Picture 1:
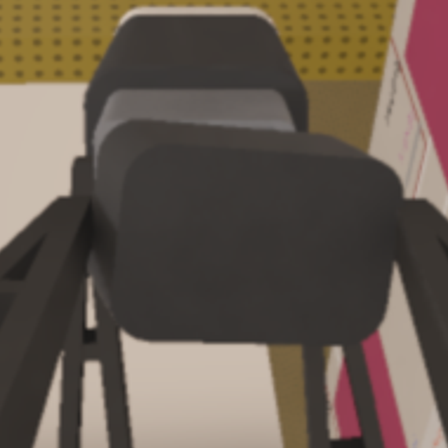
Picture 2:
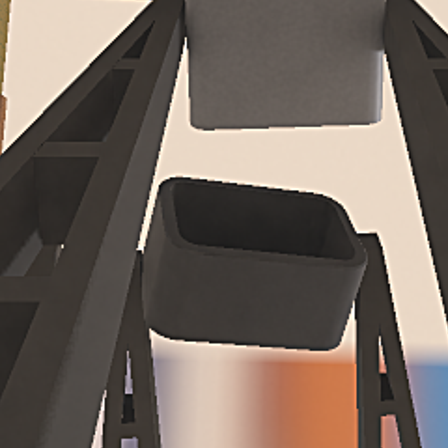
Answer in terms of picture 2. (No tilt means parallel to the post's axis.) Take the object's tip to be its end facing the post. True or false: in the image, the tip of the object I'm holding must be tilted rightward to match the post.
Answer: False
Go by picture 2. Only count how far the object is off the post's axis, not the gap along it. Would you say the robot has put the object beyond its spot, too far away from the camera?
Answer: Yes
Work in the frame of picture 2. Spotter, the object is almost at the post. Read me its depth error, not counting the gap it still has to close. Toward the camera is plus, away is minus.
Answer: -1 mm
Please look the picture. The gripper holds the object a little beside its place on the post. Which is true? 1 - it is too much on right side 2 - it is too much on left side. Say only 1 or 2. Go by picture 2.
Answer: 2
